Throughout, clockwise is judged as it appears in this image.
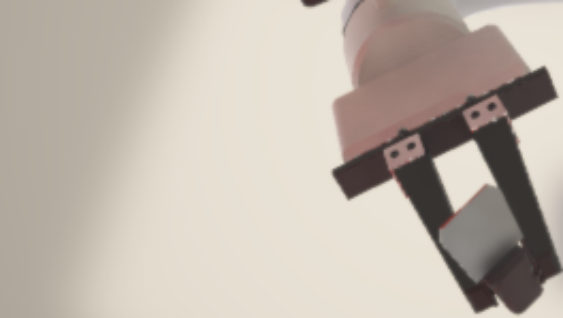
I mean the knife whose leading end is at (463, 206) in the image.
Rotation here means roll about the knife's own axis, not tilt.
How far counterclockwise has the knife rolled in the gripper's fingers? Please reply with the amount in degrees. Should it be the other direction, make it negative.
+19
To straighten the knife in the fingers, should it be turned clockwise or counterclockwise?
clockwise
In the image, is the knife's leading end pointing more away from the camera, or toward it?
toward
